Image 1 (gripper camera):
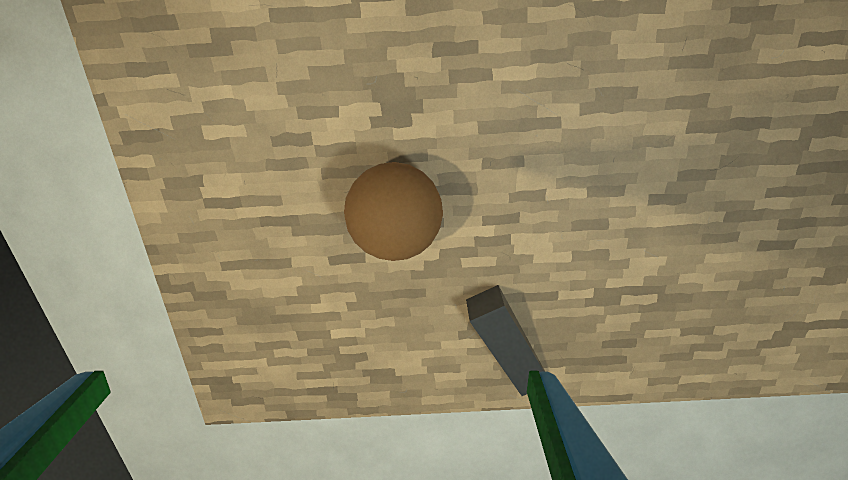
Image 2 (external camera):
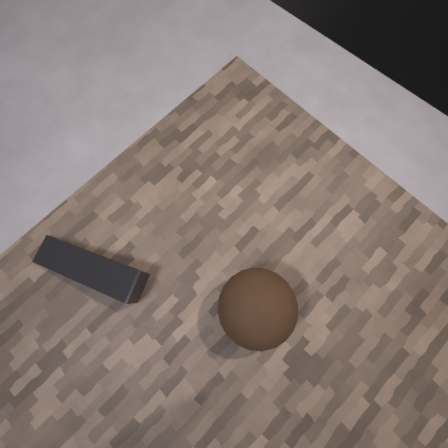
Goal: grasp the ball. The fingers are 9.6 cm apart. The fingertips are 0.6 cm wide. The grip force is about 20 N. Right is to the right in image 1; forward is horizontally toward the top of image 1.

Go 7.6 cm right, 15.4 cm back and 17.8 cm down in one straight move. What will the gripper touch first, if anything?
Nothing
